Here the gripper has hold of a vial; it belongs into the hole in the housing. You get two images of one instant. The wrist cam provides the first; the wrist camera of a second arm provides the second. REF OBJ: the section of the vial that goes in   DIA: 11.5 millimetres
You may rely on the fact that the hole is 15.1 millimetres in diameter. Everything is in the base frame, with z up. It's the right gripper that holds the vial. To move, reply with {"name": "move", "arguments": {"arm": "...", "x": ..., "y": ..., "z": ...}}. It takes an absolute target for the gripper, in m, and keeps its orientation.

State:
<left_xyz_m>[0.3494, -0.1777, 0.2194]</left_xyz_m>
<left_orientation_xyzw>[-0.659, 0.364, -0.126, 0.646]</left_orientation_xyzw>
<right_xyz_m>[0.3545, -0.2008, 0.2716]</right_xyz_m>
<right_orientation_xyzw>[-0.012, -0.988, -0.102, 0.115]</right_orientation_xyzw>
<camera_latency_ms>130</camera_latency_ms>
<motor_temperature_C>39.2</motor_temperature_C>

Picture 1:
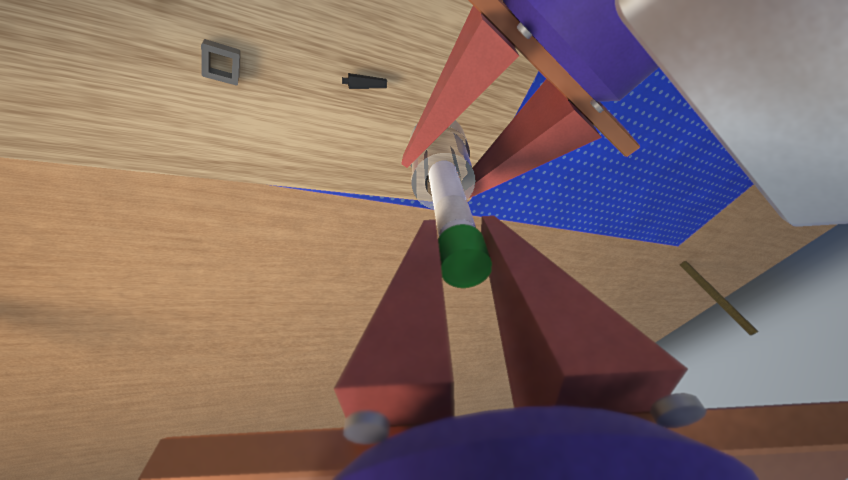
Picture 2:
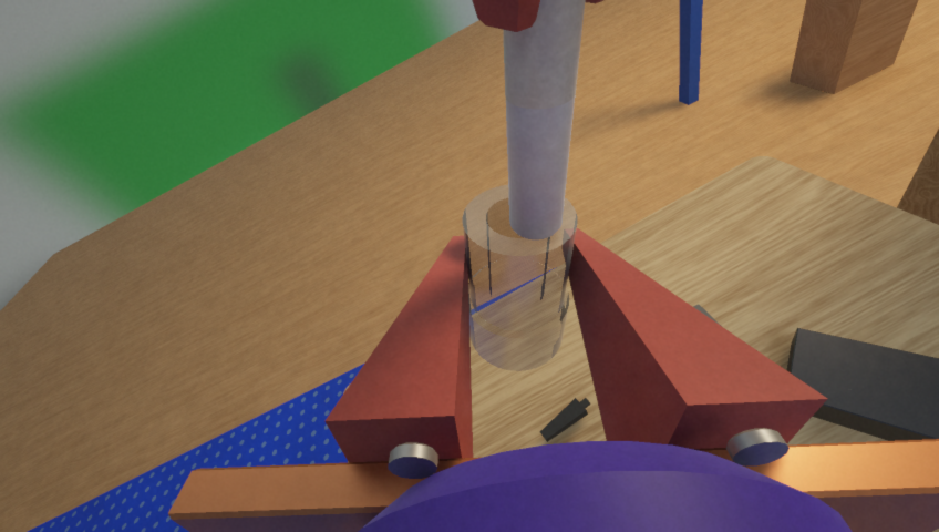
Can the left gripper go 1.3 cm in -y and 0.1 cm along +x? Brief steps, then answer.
Now at [0.3494, -0.1777, 0.2194]
Move by [0.0010, -0.0130, 0.0000]
x: 0.3494 + 0.0010 = 0.3504
y: -0.1777 - 0.0130 = -0.1907
z: 0.2194 + 0.0000 = 0.2194
Final answer: {"name": "move", "arguments": {"arm": "left", "x": 0.3504, "y": -0.1907, "z": 0.2194}}

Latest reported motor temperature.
39.2 C
